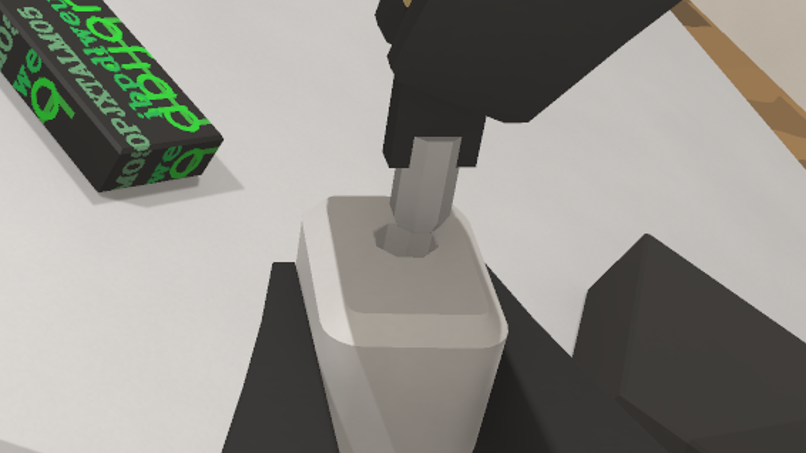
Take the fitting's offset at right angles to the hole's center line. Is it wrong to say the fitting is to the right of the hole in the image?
No
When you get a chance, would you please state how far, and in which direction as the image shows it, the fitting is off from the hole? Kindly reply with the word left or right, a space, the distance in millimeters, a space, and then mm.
right 0.7 mm
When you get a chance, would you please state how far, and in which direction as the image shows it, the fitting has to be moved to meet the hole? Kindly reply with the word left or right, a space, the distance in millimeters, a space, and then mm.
left 0.7 mm
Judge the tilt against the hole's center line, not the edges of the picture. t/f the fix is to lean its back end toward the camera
true
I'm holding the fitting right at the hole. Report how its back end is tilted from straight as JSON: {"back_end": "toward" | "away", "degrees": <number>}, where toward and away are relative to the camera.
{"back_end": "away", "degrees": 4.1}
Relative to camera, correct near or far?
Near
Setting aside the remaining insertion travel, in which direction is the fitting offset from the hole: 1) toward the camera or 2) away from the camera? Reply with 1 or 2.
2
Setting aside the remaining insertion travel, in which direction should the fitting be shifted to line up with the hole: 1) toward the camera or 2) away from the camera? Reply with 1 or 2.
1
